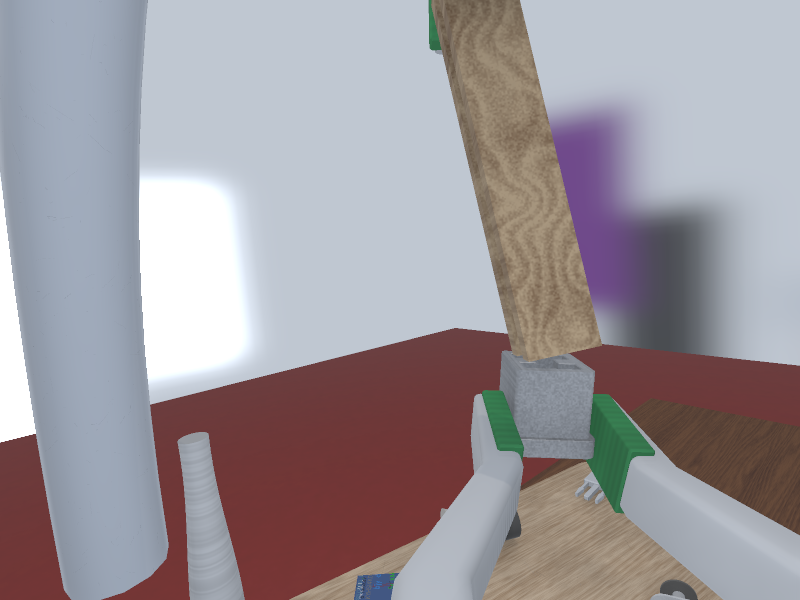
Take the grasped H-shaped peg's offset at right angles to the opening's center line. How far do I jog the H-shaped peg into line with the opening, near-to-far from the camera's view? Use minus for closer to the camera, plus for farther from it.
+32 mm

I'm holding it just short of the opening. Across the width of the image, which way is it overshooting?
To the right.

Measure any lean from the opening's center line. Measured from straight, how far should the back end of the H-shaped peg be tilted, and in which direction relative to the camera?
4°, toward the camera

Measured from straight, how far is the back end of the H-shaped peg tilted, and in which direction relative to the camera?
4°, away from the camera

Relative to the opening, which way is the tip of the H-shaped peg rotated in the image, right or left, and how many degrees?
Right, 17 degrees
